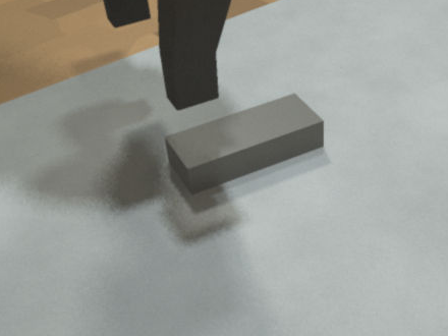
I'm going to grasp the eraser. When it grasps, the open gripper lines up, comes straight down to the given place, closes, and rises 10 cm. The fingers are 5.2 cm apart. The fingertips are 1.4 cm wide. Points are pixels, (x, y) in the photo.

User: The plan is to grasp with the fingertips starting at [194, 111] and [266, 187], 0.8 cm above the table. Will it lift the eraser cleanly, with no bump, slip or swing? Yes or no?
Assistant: Yes
